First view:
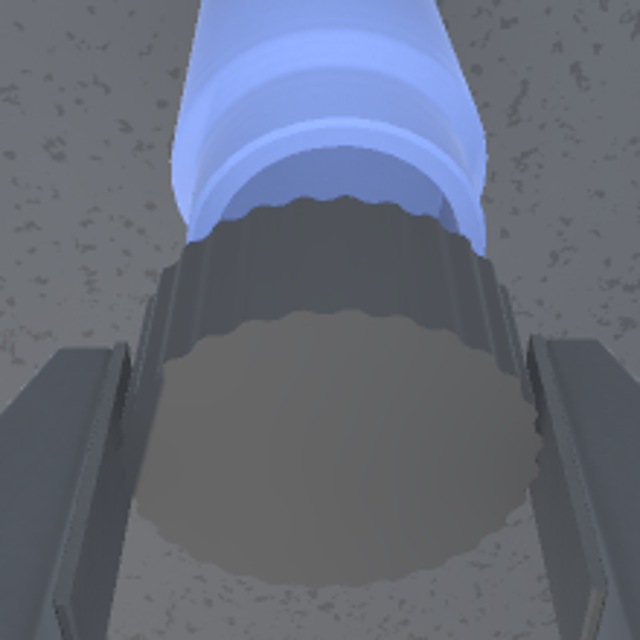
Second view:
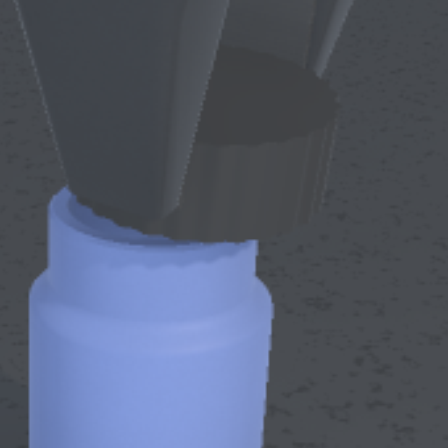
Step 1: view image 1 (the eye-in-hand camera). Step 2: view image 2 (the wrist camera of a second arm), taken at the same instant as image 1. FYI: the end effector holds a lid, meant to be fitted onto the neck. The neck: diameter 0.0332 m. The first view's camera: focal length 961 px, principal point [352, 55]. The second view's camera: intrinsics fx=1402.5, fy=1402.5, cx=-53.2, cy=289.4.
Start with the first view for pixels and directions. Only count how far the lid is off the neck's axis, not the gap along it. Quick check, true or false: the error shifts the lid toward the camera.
False

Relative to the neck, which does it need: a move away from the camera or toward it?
toward

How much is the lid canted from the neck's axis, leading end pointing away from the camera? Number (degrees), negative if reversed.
-5

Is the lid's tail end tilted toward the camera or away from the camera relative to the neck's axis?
away

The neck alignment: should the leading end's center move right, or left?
right
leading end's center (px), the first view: [329, 341]
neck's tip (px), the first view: [337, 253]
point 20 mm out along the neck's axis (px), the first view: [349, 386]
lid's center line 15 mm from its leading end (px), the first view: [331, 463]
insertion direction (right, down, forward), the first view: [-0.07, -0.42, 0.90]
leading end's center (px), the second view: [192, 181]
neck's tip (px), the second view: [153, 204]
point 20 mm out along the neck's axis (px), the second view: [157, 83]
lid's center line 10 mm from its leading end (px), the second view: [199, 121]
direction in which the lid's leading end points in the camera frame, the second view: [-0.02, 0.86, 0.51]
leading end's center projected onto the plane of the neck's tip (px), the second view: [190, 216]
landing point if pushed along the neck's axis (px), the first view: [327, 305]
